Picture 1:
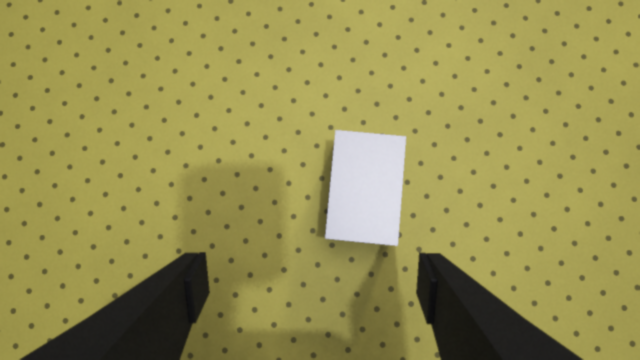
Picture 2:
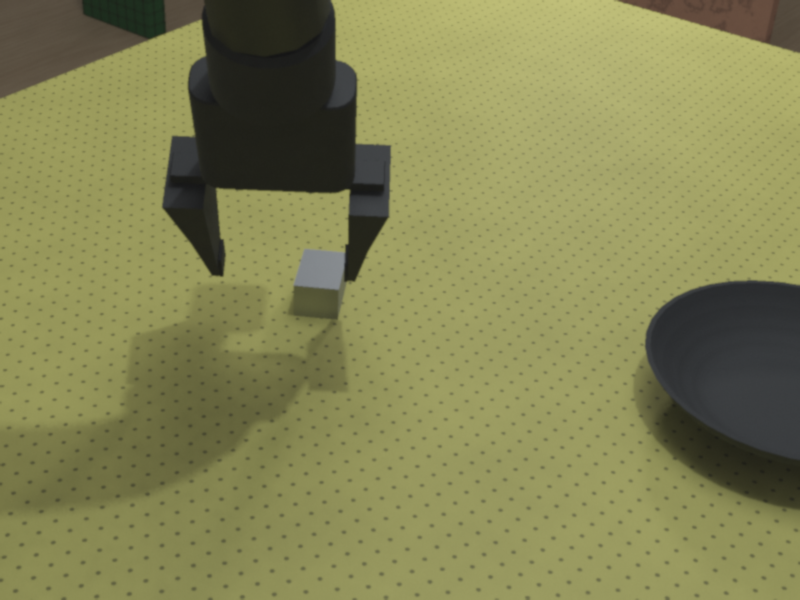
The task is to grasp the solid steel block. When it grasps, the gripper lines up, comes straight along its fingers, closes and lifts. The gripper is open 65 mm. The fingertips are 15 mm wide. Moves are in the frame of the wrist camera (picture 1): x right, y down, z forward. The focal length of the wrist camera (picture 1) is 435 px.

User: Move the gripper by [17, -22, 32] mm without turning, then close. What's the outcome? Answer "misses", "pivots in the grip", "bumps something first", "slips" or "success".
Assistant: success

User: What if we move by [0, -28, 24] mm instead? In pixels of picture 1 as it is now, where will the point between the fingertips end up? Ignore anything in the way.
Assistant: [313, 181]
